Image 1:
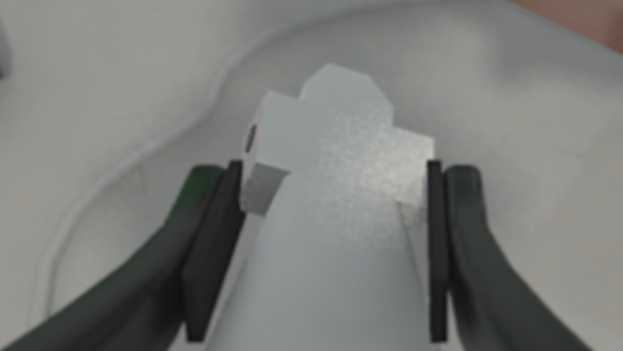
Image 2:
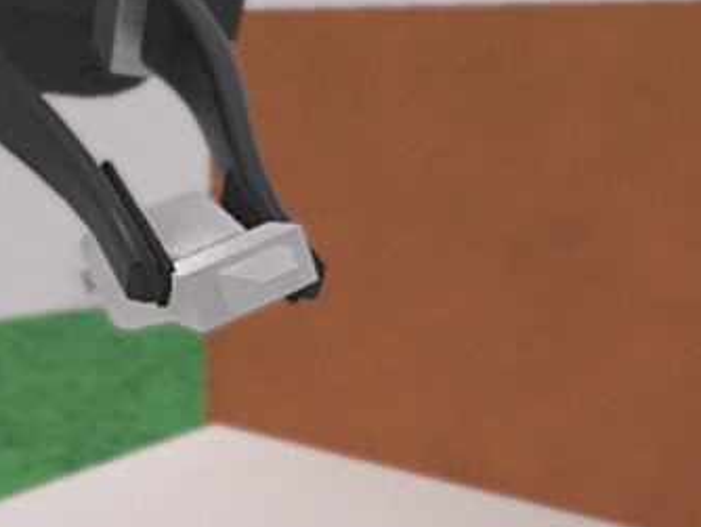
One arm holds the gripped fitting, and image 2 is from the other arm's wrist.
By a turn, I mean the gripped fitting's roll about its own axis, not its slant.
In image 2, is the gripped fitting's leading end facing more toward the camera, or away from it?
toward
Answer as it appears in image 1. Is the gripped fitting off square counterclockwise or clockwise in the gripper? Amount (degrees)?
22 deg clockwise
